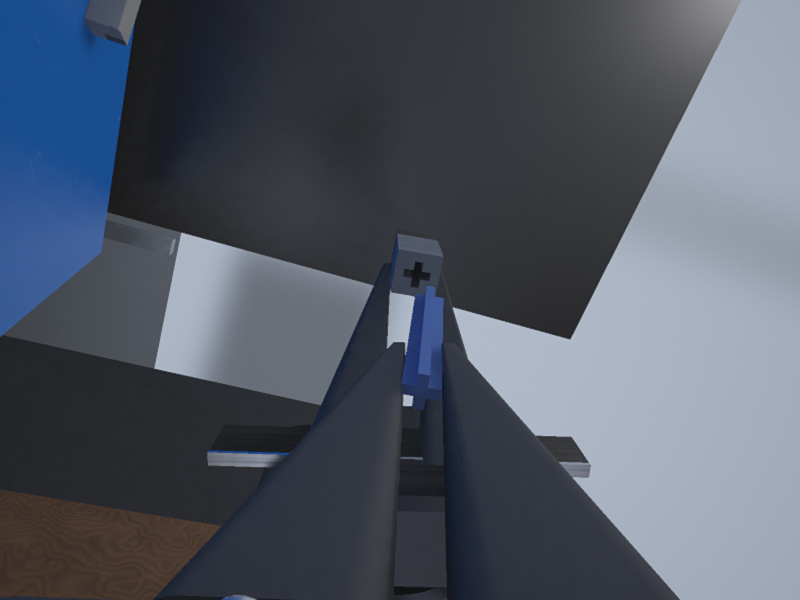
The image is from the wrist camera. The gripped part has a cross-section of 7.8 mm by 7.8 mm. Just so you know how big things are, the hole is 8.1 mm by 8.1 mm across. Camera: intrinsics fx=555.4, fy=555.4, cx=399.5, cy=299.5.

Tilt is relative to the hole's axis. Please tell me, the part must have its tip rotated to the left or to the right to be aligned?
To the left.
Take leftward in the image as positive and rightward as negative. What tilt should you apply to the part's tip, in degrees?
6°
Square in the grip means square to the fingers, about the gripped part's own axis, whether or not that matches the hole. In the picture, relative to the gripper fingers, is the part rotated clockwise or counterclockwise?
It's rotated clockwise.
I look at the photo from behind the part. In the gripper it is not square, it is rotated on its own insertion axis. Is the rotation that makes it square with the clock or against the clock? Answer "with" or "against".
against
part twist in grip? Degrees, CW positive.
+9°
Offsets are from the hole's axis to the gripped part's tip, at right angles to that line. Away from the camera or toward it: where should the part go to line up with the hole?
Toward it
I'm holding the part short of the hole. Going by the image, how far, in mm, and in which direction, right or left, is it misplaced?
2.0 mm, right
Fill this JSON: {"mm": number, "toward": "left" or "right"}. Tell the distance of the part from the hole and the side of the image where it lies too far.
{"mm": 2.0, "toward": "right"}
